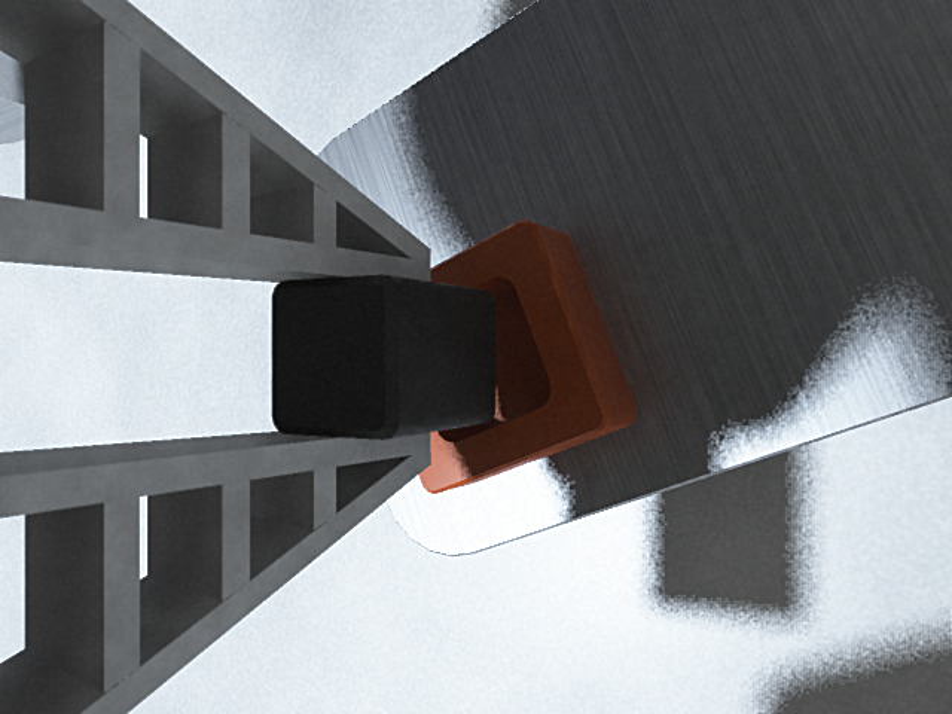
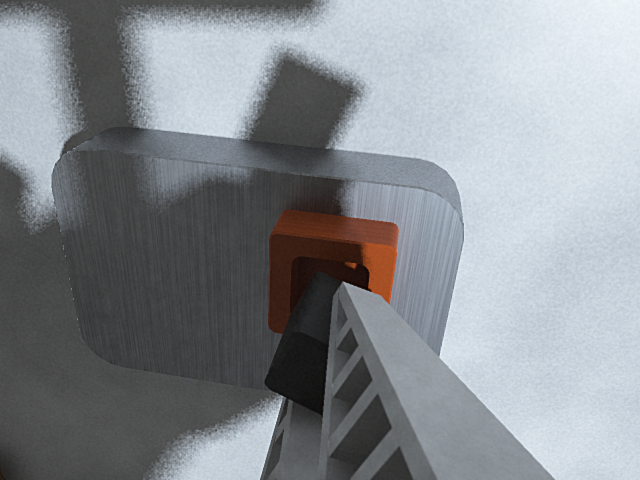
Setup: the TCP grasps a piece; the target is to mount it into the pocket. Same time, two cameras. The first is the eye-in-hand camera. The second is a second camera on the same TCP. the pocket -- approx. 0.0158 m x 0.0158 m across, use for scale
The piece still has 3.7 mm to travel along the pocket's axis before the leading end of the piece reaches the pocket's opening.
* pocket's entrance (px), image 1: (475, 361)
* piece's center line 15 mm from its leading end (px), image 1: (362, 357)
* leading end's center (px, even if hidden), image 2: (334, 310)
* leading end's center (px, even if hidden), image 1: (441, 356)
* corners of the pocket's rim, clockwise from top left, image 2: (291, 254), (370, 265), (363, 329), (289, 318)
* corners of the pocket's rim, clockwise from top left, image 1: (401, 324), (508, 269), (557, 401), (442, 448)
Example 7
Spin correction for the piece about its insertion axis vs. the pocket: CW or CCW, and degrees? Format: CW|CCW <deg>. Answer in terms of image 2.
CCW 22
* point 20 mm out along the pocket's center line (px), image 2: (310, 357)
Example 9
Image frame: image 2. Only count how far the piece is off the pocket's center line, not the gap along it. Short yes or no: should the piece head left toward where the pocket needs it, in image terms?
Yes
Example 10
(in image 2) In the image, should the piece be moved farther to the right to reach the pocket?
No
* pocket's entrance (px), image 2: (328, 293)
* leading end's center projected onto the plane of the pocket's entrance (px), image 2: (336, 299)
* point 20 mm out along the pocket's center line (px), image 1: (370, 362)
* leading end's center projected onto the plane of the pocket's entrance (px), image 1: (458, 356)
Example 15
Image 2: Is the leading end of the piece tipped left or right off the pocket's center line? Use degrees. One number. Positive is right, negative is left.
1
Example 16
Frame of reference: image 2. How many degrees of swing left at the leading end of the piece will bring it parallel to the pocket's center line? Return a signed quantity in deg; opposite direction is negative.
1
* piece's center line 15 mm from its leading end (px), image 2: (321, 359)
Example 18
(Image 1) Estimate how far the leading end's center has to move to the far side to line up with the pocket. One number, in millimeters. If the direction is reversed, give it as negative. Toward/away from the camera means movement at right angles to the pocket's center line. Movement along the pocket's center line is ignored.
-2
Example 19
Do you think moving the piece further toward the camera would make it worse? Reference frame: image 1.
No
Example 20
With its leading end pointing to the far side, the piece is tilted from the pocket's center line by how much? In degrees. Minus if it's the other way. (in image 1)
1
